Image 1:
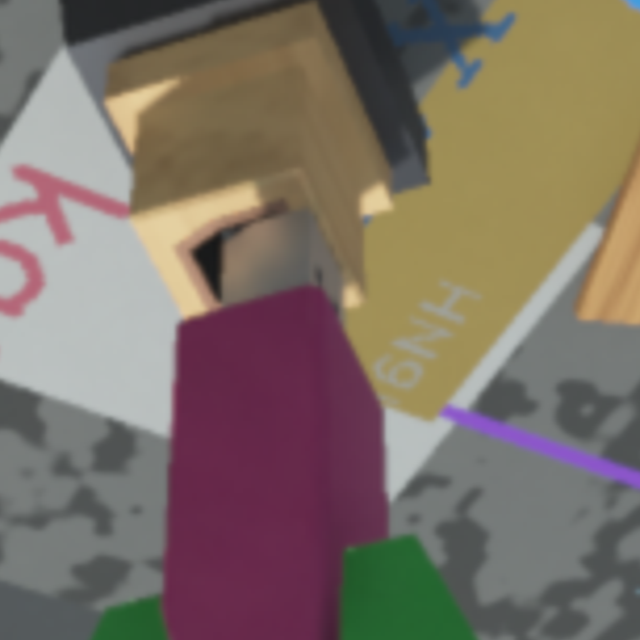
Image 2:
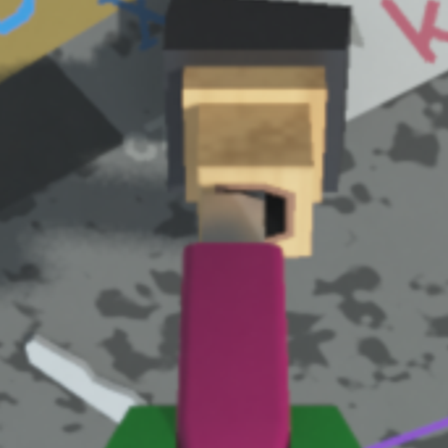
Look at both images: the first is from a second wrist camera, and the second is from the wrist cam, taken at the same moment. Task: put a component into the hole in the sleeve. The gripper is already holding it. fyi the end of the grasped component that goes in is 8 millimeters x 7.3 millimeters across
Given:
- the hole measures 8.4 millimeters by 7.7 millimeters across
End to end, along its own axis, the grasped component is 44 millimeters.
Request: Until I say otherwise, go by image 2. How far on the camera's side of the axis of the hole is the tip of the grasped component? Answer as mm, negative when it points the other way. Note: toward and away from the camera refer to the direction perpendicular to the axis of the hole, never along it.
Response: -0.1
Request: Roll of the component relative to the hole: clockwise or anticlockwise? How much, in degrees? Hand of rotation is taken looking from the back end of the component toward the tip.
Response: 0°
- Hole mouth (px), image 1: (249, 263)
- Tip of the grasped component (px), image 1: (281, 255)
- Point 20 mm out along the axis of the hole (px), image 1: (245, 456)
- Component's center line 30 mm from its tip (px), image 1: (281, 557)
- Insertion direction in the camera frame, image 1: [0.00, -0.62, 0.79]
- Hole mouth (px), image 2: (255, 215)
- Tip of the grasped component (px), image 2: (233, 216)
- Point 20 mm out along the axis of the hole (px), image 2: (257, 335)
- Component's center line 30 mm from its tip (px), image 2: (233, 405)
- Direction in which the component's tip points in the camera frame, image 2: [0.00, -0.62, 0.79]
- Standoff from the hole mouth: 0.2 mm
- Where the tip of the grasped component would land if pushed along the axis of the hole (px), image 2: (233, 215)
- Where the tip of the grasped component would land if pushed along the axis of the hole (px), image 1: (281, 253)
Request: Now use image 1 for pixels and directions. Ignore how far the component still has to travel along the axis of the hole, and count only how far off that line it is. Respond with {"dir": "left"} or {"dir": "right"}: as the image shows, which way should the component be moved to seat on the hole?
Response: {"dir": "left"}
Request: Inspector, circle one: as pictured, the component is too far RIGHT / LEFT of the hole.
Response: Right
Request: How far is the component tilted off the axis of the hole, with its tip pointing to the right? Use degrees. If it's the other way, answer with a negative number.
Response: 0
